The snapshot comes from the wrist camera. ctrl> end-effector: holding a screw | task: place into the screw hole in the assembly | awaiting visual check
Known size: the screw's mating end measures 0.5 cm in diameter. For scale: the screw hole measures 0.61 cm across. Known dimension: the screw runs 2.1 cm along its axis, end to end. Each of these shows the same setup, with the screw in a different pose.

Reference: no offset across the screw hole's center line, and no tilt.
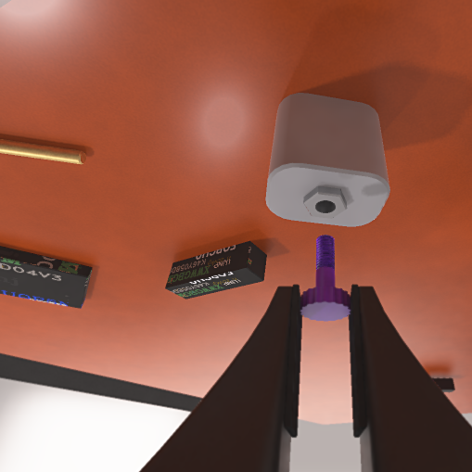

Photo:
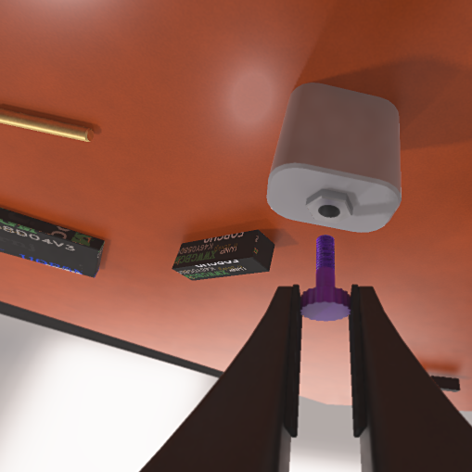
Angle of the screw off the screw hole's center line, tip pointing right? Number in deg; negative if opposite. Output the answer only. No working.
-6
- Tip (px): (325, 239)
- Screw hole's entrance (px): (329, 211)
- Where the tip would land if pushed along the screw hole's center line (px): (327, 221)

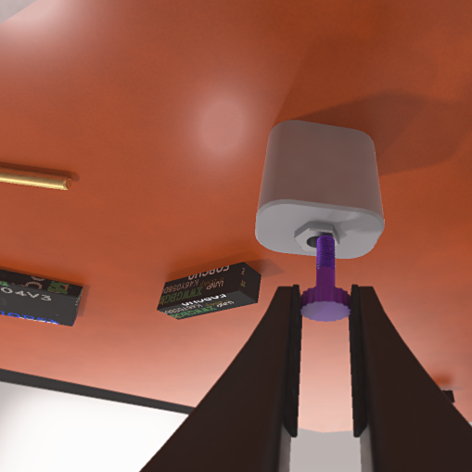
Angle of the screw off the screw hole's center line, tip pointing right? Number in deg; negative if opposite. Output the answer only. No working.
0
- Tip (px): (325, 240)
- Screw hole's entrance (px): (317, 242)
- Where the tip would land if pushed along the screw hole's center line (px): (325, 237)

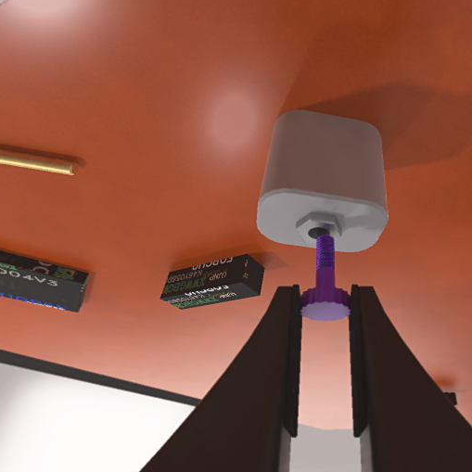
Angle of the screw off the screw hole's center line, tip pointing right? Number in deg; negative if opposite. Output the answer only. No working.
-2
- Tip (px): (325, 239)
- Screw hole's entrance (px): (318, 233)
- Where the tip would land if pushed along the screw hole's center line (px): (325, 234)

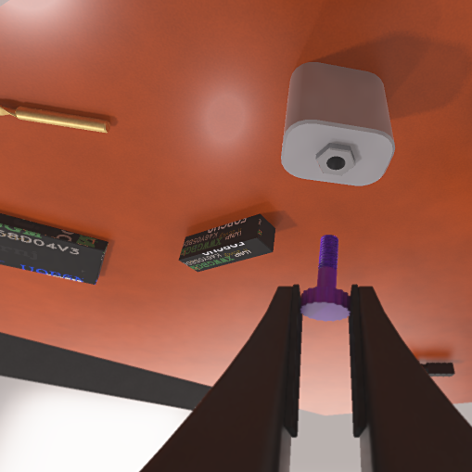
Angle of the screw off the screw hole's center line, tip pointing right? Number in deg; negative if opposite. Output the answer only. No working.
4
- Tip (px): (329, 238)
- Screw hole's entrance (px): (336, 163)
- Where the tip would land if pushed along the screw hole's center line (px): (329, 165)

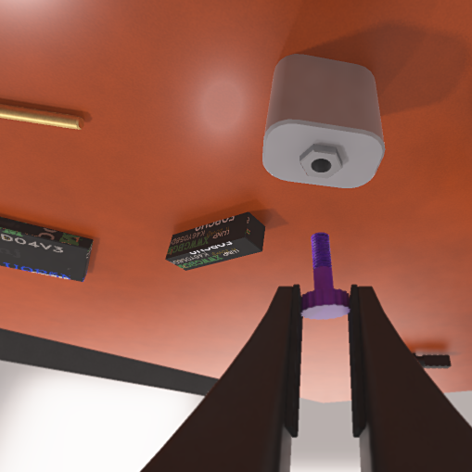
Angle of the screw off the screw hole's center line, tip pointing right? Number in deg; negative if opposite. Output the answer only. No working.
-4
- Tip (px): (320, 236)
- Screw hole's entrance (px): (321, 165)
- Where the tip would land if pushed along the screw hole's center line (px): (320, 174)

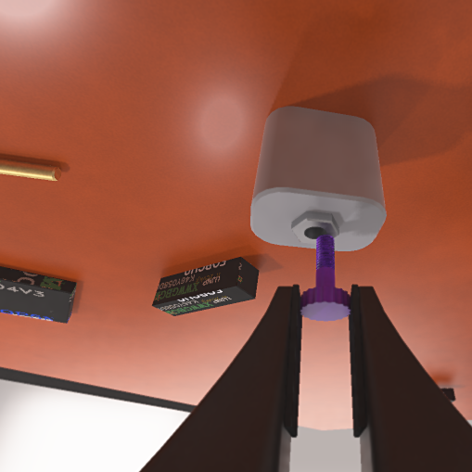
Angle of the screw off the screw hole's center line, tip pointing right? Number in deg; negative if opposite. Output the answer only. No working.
0
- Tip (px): (325, 239)
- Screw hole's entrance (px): (315, 233)
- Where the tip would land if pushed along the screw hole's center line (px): (325, 238)

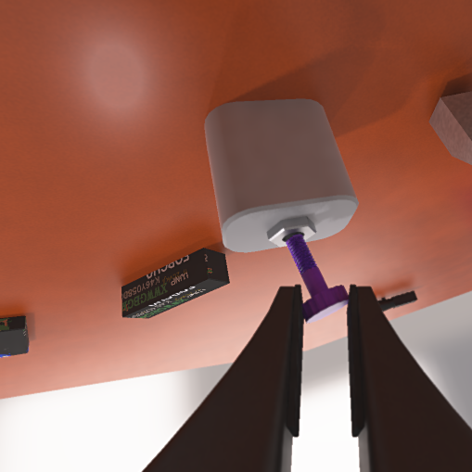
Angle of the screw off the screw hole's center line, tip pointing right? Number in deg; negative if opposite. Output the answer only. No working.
-10
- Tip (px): (294, 239)
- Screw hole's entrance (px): (293, 237)
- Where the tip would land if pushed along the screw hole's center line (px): (293, 237)
